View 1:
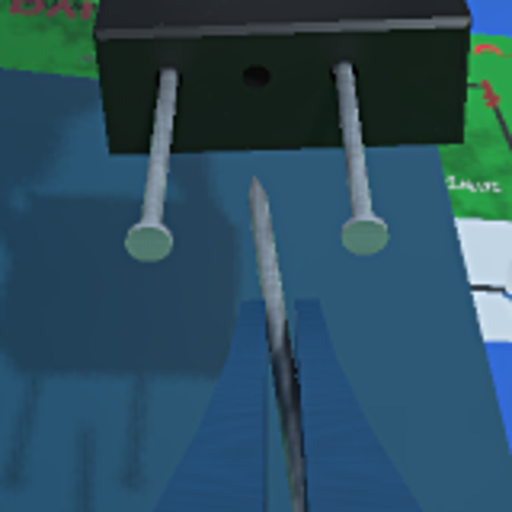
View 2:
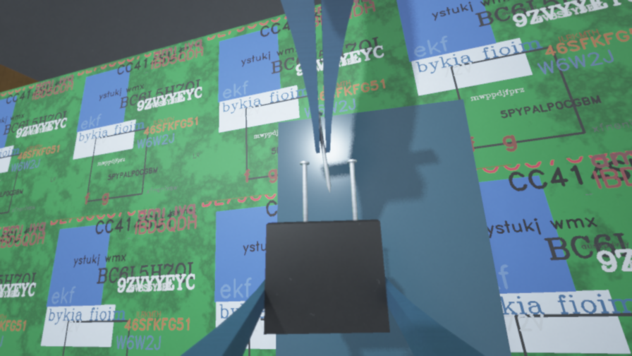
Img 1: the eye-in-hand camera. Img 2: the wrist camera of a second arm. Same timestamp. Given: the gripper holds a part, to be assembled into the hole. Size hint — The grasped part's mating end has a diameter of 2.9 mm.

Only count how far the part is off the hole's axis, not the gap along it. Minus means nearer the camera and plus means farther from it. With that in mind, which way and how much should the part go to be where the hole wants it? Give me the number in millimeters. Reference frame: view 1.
-5.7 mm
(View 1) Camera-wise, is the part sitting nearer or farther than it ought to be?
farther
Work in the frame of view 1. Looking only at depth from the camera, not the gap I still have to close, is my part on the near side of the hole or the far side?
It's on the far side.
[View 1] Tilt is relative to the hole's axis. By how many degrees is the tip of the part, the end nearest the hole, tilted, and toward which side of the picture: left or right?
6° to the left
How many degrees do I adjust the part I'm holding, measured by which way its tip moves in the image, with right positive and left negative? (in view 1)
6°
